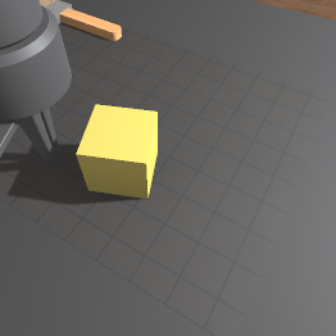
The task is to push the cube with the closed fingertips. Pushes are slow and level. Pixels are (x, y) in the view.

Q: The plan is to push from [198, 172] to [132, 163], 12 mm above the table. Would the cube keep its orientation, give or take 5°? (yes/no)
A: yes
